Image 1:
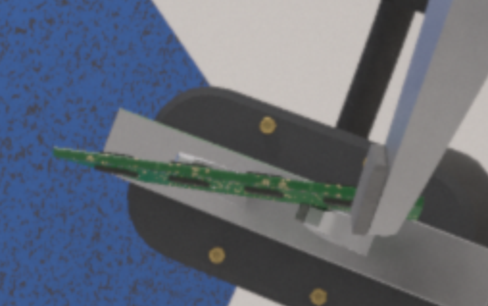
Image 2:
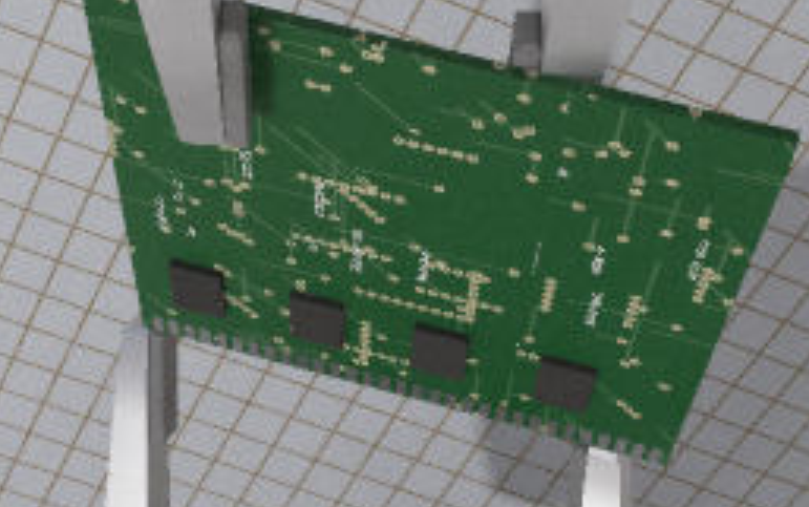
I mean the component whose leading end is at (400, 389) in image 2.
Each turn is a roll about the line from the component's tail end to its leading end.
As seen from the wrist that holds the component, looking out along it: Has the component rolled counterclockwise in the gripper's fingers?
no

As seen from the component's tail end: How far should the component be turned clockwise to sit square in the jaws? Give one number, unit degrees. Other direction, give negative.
-13

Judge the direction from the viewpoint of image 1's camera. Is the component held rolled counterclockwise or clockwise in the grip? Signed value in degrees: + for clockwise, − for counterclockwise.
-13
